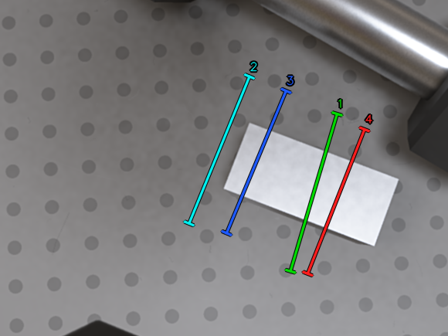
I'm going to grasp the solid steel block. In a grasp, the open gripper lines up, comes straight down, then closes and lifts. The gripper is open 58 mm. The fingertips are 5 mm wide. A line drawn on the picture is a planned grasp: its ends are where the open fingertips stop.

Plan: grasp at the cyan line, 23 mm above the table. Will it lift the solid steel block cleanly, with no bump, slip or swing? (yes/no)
no
